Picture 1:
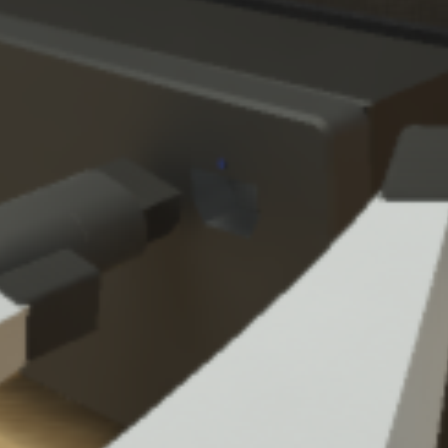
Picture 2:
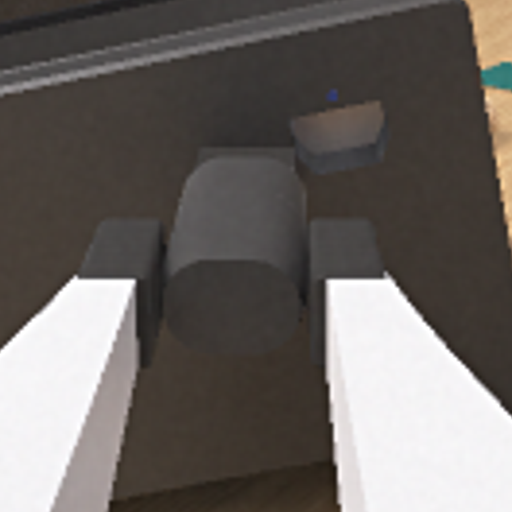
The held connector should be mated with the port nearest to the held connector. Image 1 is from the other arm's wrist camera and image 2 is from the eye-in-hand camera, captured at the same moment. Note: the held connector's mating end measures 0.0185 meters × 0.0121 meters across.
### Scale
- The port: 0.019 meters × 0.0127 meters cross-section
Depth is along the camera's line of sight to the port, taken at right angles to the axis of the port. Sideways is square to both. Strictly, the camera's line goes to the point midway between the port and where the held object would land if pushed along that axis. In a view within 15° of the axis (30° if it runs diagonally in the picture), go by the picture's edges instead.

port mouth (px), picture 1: (224, 203)
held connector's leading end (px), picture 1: (151, 197)
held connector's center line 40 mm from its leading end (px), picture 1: (11, 257)
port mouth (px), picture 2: (341, 139)
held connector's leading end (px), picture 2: (247, 175)
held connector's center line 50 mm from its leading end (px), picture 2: (231, 304)
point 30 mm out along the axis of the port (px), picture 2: (352, 196)
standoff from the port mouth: 2.9 mm
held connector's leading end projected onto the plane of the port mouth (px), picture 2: (248, 170)
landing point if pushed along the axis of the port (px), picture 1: (161, 193)
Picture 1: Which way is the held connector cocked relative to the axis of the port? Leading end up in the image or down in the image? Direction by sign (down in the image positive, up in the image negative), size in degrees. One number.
-1
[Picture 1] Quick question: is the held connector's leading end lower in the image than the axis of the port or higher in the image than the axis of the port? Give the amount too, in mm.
higher, 7.5 mm
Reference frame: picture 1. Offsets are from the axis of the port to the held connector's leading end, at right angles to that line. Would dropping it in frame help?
Yes
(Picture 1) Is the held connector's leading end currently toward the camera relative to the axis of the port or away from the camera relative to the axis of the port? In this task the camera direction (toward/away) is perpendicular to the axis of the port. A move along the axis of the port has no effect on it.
away
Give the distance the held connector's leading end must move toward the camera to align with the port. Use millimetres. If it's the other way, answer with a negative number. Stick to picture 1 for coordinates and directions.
18.2
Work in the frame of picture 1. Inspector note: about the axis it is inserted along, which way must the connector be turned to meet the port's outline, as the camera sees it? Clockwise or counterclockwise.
counterclockwise
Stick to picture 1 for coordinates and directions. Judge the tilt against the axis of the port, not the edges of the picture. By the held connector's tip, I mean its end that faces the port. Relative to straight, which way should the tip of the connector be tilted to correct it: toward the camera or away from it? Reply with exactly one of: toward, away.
away
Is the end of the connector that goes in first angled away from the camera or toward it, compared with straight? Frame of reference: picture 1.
toward
